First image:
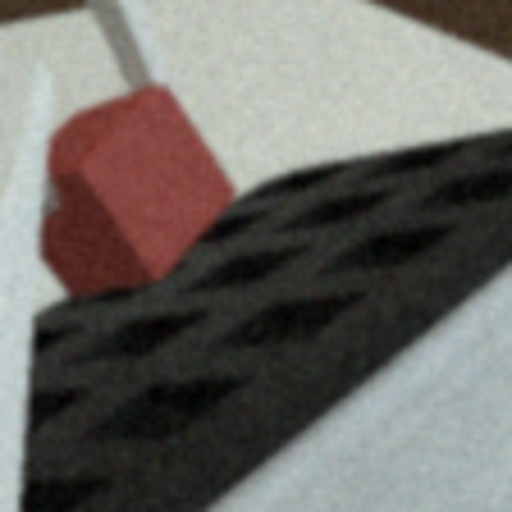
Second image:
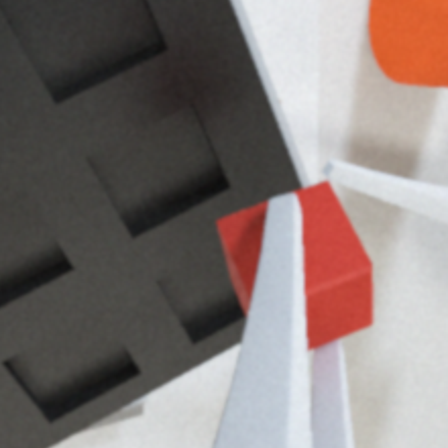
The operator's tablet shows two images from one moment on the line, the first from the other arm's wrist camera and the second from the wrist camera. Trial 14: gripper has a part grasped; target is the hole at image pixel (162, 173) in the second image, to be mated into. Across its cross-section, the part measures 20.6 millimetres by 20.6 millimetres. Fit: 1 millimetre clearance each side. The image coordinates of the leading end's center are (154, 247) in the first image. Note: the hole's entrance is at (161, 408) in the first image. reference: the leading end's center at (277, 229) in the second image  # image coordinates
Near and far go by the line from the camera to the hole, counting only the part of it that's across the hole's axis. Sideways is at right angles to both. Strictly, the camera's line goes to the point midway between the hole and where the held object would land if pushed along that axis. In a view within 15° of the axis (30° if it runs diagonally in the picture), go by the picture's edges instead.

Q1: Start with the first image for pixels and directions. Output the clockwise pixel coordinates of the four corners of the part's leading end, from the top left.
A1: (150, 217), (233, 198), (159, 281), (77, 296)
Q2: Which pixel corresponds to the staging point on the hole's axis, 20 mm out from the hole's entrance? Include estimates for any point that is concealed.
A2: (119, 290)
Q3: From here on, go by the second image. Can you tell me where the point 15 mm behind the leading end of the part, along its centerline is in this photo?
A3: (308, 296)
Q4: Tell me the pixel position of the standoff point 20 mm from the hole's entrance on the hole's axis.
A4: (193, 230)
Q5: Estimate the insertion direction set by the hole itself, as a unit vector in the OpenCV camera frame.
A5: [-0.41, -0.52, 0.75]
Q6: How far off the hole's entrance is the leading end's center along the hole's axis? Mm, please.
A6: 26.7 mm
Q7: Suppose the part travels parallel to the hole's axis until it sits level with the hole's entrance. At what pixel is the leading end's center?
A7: (227, 155)
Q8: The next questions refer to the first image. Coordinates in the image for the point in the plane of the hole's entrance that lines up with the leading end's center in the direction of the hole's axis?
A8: (212, 414)
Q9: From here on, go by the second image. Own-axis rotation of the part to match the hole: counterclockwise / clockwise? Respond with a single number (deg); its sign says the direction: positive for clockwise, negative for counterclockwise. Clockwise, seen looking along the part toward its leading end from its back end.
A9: -6
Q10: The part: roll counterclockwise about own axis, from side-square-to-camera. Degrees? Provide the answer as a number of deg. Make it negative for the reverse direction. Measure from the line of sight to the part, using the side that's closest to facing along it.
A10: -8
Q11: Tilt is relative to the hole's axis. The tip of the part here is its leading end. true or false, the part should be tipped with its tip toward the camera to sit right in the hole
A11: false
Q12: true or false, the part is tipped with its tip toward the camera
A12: true
